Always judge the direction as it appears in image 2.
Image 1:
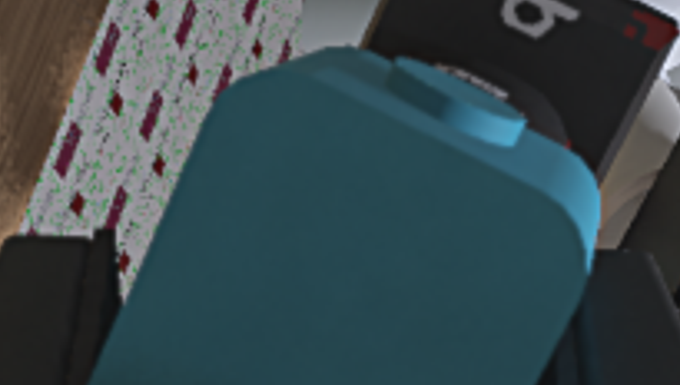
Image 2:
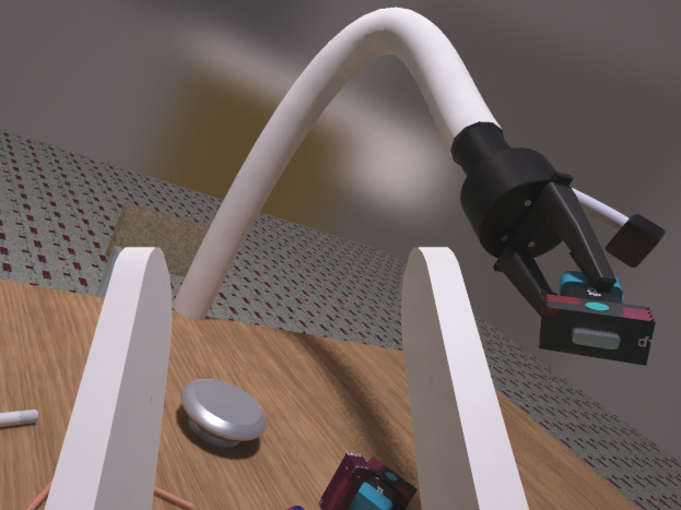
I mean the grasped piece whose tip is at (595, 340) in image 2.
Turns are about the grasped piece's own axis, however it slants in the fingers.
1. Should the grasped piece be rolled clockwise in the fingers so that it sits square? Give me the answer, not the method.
yes
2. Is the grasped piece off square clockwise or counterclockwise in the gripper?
counterclockwise
